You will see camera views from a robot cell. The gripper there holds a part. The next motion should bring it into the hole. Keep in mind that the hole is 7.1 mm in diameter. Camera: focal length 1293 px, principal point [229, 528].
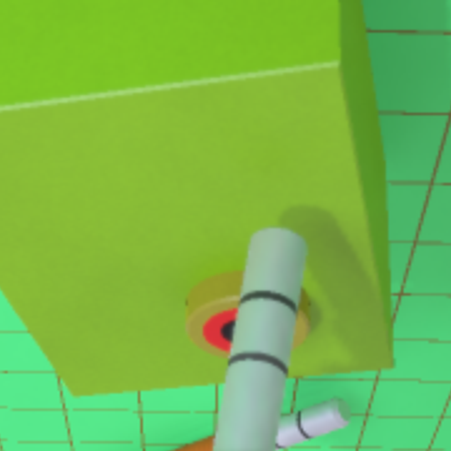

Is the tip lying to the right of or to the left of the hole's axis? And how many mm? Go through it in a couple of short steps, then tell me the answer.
Tip at [280, 238], hole at [247, 331]
Gap along the axis ≈ 2.5 mm
Pushed straight in, it lands at [279, 219]
Its miss has a component of 32.0 px right
Scale that way ≈ 8.32 px/mm
Offset = 32.0 / 8.32 = 3.8 mm
Final answer: right, 3.8 mm

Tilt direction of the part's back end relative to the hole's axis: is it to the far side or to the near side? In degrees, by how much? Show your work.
Tip at [280, 238]
20 mm back along its center line: [253, 396]
If it were straight, that would be at [281, 399]
The difference has a component of 1.4 px to the near side
At about 4.41 px/mm, that's 1.4 / 4.41 = 0.3 mm
Its back end leans asin(0.3 / 20) = 1° that way, so its tip points to the far side
Final answer: near side, 1 degree

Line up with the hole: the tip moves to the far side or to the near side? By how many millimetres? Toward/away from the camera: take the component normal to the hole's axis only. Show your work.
Tip at [280, 238], hole at [247, 331]
Gap along the axis ≈ 2.5 mm
Pushed straight in, it lands at [279, 219]
Its miss has a component of 111.5 px to the near side
Scale that way ≈ 4.55 px/mm
Offset = 111.5 / 4.55 = 24.5 mm
Final answer: far side, 24.5 mm
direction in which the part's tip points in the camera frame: [0.16, -0.91, 0.38]
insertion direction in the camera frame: [0.01, -0.93, 0.37]
